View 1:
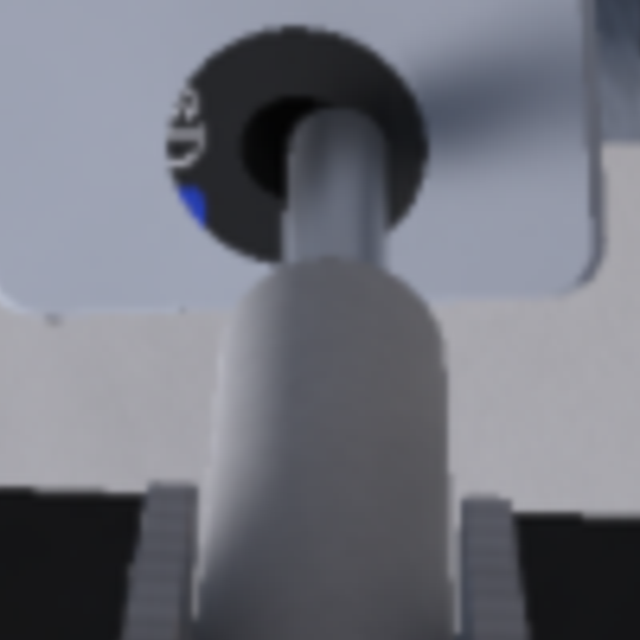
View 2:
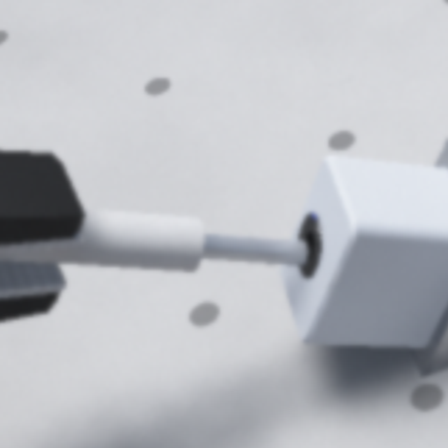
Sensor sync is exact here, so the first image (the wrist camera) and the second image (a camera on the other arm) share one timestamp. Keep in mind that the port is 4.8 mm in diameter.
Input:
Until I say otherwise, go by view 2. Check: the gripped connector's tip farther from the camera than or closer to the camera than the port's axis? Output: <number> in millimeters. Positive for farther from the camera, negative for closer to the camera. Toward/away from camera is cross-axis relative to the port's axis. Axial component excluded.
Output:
1.1

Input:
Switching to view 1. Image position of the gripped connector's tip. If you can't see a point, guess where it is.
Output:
[338, 146]

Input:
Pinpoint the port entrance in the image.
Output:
[297, 147]

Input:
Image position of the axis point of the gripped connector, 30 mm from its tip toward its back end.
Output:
[327, 535]

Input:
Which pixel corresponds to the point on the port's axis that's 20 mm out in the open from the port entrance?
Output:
[284, 385]

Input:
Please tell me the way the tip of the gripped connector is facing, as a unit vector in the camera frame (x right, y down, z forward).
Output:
[0.06, -0.24, 0.97]

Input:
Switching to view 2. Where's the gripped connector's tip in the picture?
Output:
[305, 253]

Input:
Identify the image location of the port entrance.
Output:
[309, 245]

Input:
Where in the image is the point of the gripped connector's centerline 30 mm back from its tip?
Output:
[116, 239]

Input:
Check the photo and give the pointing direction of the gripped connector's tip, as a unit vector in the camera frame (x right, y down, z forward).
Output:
[0.86, 0.07, 0.50]

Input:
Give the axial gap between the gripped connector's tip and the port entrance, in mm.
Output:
0.2 mm

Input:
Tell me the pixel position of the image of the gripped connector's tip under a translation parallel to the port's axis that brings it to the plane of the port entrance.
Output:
[306, 253]

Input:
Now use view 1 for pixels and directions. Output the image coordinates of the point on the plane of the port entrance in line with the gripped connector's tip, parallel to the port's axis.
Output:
[338, 144]
